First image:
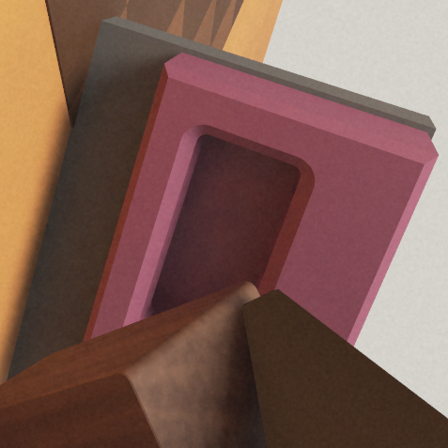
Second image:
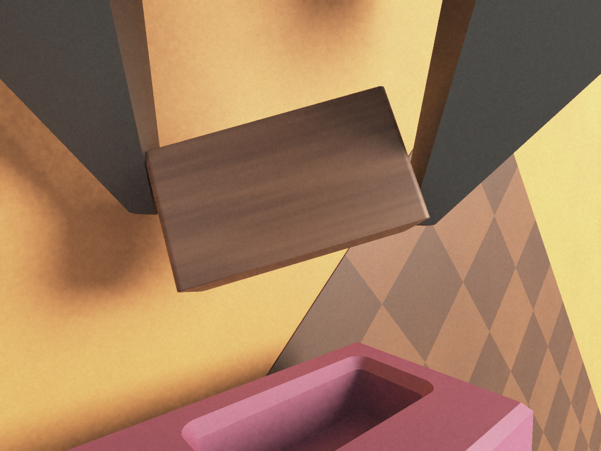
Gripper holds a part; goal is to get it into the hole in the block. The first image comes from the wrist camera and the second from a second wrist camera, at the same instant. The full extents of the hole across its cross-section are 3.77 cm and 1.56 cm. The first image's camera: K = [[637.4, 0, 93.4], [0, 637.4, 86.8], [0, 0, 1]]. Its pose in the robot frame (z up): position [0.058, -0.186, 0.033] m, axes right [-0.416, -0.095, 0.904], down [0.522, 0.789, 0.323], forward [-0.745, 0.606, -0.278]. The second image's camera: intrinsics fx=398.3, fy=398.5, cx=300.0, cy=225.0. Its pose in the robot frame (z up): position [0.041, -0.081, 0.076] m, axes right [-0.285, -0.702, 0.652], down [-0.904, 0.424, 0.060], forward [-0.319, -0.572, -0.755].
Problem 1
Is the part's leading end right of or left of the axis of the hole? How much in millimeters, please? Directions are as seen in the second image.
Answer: 2.4 mm left
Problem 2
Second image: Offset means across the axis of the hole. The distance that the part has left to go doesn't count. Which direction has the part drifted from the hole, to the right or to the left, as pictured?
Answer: It has drifted to the left.
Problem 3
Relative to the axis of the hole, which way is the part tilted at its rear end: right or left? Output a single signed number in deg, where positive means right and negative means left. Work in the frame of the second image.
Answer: -17
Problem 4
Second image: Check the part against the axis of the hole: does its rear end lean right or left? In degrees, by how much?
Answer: 17 degrees left
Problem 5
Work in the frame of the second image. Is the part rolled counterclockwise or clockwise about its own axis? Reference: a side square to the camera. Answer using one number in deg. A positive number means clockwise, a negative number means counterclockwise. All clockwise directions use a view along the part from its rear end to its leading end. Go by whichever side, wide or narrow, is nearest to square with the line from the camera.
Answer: -2
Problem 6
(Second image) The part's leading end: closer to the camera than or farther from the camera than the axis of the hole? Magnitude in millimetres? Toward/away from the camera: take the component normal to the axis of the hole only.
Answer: 2.0 mm closer
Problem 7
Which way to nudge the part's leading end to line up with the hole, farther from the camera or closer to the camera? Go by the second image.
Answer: farther
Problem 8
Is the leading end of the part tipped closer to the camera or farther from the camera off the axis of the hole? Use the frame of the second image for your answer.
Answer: closer
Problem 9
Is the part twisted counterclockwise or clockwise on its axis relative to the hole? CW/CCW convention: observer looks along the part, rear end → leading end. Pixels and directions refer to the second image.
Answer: clockwise
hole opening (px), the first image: (209, 265)
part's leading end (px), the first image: (162, 381)
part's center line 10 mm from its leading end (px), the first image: (106, 425)
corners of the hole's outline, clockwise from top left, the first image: (196, 134), (303, 173), (221, 387), (130, 344)
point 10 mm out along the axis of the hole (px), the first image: (196, 298)
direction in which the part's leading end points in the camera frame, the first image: [0.66, -0.12, 0.74]
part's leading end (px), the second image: (305, 258)
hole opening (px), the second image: (320, 405)
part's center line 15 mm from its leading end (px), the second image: (278, 168)
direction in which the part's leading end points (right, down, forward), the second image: [0.28, 0.95, -0.15]
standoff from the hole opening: 24.8 mm
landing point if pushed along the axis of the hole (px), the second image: (305, 411)
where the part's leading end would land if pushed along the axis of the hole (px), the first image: (203, 282)
